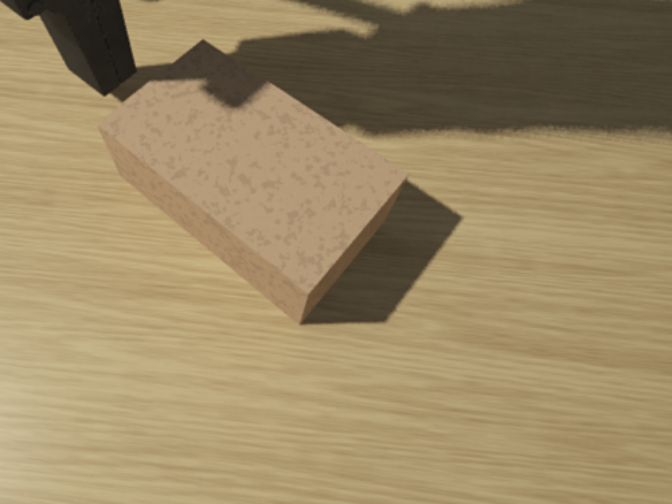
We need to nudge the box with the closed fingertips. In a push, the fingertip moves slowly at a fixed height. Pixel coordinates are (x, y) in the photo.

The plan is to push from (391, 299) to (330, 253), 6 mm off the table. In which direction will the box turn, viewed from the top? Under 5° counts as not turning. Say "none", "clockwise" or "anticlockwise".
none
